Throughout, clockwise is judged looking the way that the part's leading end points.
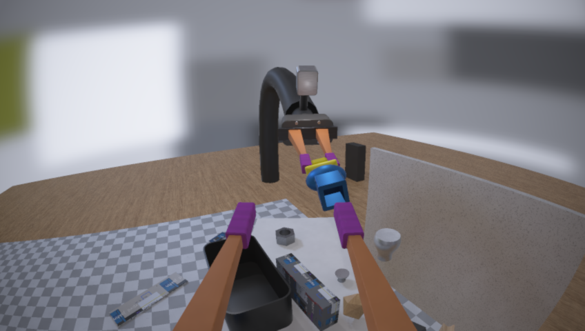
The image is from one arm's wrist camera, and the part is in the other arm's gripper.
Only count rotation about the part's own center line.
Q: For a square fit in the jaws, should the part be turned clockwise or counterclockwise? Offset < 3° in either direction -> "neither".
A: Counterclockwise
